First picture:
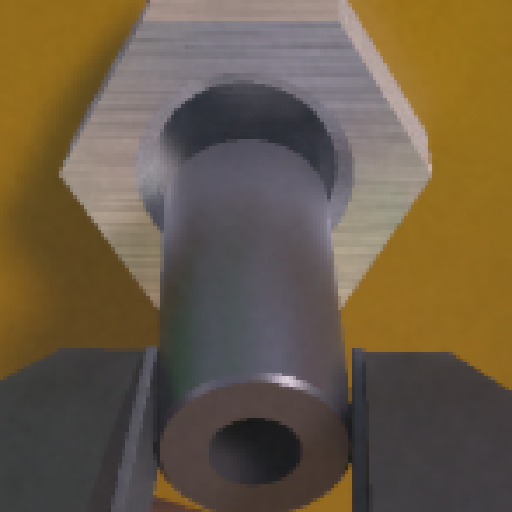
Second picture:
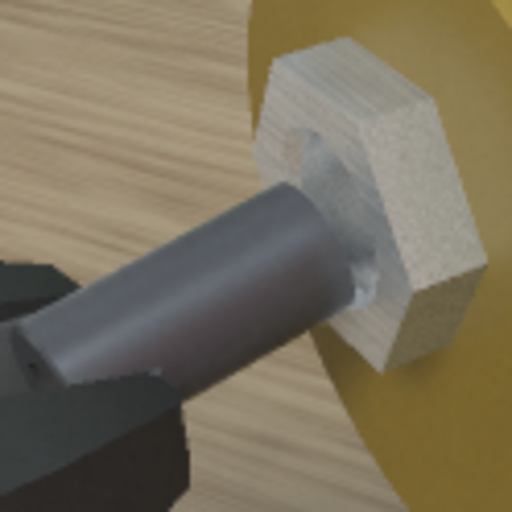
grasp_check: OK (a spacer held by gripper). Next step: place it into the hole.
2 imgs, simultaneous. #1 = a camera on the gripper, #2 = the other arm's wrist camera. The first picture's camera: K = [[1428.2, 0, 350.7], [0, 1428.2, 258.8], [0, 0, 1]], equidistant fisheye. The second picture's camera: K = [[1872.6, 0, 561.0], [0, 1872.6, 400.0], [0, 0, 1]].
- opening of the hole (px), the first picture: (244, 174)
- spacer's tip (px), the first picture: (246, 209)
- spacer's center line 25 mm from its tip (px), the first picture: (253, 408)
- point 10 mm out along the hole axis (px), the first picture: (236, 229)
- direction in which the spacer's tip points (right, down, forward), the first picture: [-0.08, -0.60, 0.80]
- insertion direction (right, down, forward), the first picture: [0.00, -0.49, 0.87]
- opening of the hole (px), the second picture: (327, 218)
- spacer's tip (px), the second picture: (312, 246)
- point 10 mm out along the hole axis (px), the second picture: (236, 251)
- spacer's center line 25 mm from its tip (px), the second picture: (91, 370)
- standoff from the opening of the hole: 2 mm
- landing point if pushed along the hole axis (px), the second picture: (331, 239)
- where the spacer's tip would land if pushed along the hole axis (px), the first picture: (247, 197)
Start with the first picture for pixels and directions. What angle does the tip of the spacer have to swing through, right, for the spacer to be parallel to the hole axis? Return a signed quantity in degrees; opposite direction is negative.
5.3
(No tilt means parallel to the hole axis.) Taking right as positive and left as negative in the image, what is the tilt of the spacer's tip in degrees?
-5.3°
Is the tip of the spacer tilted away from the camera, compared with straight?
No
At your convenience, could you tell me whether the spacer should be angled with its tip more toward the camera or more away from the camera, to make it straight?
Away
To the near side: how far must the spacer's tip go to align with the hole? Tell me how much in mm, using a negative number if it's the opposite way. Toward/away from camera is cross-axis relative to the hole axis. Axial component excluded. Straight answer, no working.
2
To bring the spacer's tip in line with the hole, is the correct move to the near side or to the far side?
near side
